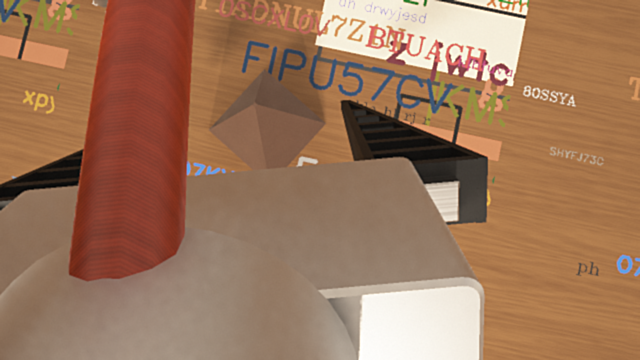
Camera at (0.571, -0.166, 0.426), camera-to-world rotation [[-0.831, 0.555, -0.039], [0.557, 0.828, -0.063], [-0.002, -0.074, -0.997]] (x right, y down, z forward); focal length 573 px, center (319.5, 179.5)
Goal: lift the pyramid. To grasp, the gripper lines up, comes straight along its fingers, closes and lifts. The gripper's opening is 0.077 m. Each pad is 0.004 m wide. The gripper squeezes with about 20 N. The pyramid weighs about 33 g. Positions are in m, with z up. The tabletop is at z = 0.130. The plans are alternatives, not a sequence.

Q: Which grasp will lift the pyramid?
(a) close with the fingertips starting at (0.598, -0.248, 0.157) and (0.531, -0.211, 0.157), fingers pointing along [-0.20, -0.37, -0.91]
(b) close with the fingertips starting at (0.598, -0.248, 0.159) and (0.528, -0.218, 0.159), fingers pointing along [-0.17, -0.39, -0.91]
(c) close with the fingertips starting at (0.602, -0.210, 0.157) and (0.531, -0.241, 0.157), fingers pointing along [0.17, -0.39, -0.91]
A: (c)

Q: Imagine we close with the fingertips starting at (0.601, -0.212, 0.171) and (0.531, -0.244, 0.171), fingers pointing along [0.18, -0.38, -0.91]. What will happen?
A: It's held firmly, and lifts cleanly.

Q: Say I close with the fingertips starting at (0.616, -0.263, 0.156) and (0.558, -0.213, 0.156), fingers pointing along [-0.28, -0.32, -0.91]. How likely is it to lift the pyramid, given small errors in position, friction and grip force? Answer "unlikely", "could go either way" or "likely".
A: could go either way

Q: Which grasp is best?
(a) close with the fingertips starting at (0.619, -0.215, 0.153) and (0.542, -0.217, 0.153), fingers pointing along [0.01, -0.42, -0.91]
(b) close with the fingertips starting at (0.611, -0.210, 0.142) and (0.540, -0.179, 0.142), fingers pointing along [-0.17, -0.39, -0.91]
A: (a)
